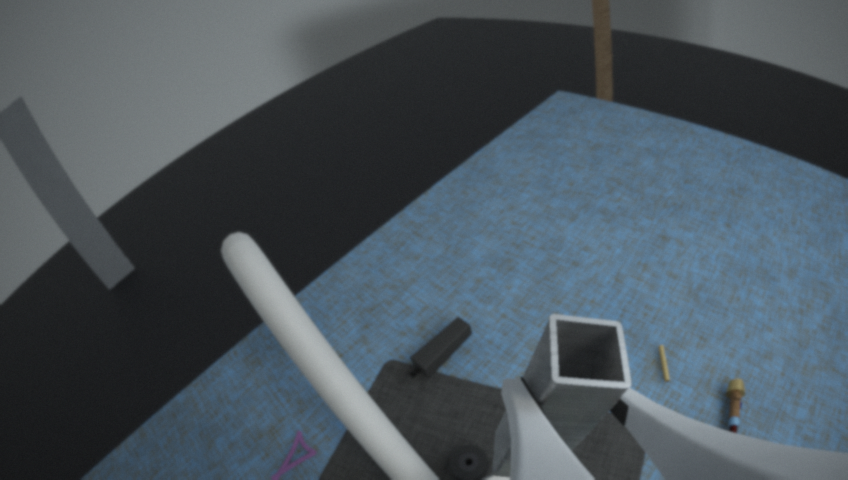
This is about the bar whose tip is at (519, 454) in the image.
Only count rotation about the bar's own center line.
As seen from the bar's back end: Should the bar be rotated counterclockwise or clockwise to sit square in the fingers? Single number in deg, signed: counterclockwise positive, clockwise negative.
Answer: 8
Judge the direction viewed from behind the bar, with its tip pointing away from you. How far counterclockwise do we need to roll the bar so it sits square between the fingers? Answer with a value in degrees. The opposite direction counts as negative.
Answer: 8
